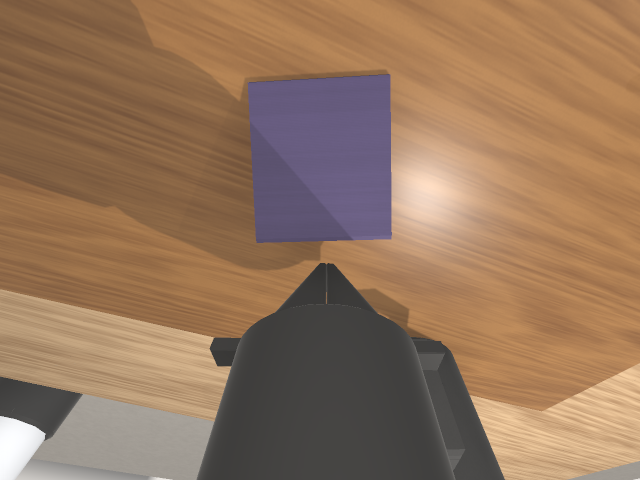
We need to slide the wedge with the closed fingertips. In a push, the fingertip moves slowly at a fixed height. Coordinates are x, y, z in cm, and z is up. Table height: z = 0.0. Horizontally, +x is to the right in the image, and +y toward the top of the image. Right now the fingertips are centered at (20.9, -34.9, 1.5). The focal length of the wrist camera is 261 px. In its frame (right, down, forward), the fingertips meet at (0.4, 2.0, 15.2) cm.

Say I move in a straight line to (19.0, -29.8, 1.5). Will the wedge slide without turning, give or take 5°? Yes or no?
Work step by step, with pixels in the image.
The push goes from (326, 273) to (287, 193).
In the image, it goes mostly up.
The center of mass is at (321, 174).
The push's line passes left of the center of mass.
Pushing up, left of the center of mass, turns it clockwise.
Answer: No
